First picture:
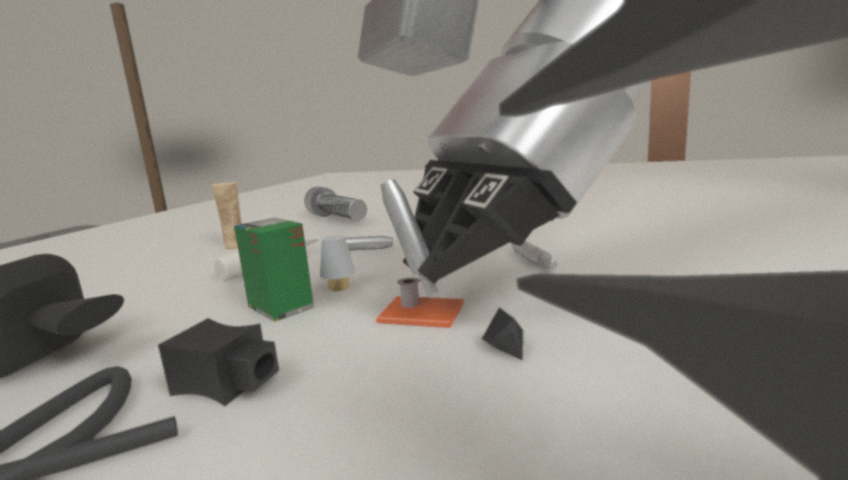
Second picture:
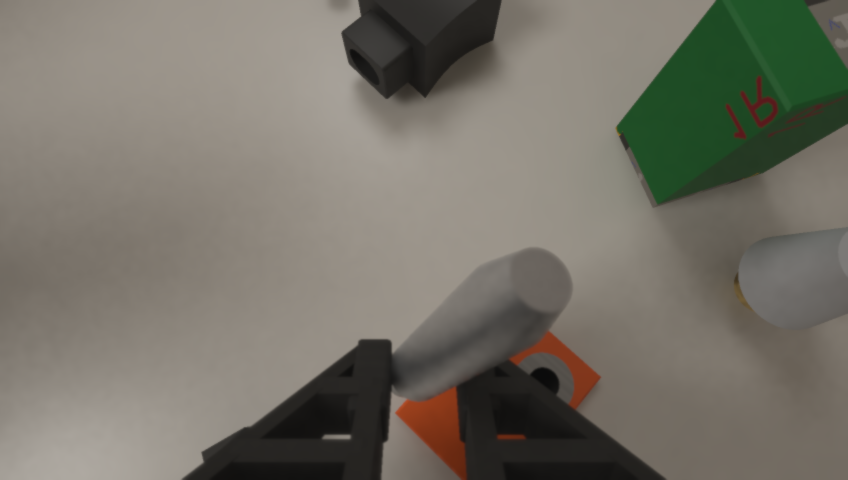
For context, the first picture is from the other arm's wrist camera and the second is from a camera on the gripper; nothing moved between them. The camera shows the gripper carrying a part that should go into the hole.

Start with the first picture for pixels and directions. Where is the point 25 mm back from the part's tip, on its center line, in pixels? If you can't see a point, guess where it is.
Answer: (411, 240)

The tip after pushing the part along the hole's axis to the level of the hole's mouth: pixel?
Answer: (433, 298)

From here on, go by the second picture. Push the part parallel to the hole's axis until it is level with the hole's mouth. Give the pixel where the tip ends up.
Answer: (401, 382)

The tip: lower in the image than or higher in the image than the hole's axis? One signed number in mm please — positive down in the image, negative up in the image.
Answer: -0.2

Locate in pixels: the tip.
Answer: (401, 382)

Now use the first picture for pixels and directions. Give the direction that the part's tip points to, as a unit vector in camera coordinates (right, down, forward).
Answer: [0.37, 0.93, 0.06]

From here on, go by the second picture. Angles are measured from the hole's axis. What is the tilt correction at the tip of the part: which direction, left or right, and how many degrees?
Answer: Right, 17°

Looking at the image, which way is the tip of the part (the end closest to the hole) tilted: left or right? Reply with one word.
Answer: left

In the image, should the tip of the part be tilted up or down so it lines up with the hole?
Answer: up

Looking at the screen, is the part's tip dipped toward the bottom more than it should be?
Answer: Yes

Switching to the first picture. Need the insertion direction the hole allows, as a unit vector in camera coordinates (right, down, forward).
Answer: [0.07, 0.97, 0.25]

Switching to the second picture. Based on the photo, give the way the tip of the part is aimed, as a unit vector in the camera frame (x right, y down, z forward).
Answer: [-0.29, 0.44, 0.85]

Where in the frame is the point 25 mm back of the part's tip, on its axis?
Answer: (445, 349)

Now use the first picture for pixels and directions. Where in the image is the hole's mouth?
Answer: (408, 281)

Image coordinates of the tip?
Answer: (433, 294)

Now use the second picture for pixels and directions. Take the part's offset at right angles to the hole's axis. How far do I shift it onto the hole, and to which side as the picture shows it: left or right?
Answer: 27.0 mm to the right

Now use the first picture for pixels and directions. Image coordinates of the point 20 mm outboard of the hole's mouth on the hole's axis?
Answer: (405, 241)

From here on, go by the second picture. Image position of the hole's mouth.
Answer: (543, 383)

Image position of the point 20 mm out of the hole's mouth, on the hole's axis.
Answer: (575, 387)

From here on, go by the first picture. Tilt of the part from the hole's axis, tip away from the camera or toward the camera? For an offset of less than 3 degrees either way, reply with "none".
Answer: Toward

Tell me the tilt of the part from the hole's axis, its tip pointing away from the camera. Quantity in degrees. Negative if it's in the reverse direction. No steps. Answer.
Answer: -11
